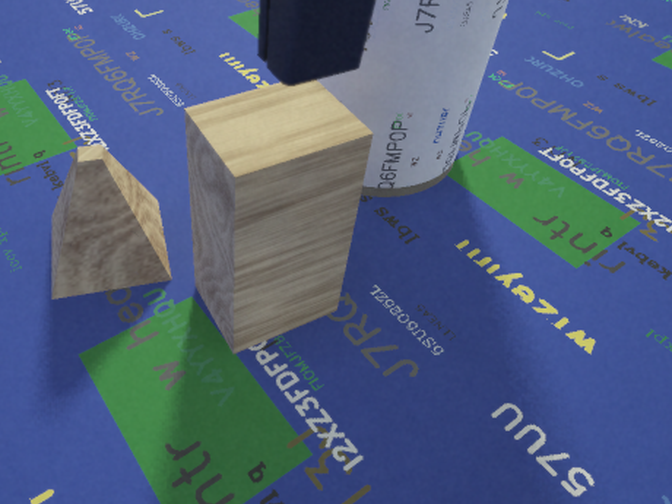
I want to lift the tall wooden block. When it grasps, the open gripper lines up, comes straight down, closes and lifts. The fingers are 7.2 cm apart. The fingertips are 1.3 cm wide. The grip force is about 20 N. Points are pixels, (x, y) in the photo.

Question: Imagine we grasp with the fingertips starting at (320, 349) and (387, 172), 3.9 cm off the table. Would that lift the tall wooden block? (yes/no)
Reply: no
